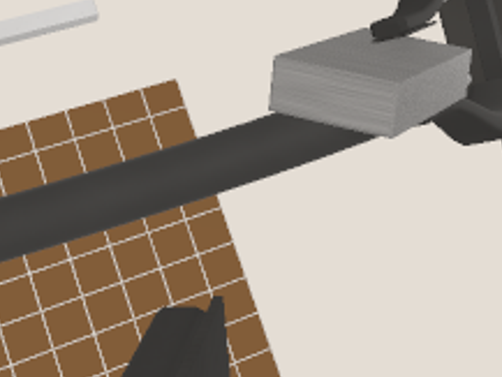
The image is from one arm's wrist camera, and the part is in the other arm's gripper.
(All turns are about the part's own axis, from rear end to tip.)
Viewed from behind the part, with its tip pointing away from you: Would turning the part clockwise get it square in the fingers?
Yes
